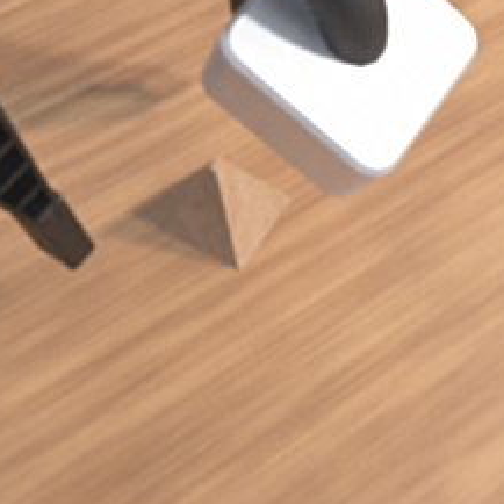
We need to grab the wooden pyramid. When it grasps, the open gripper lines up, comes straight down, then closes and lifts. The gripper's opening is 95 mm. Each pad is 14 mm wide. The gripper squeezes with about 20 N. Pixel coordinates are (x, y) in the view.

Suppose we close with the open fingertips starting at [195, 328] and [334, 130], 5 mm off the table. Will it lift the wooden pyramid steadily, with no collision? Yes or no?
Yes
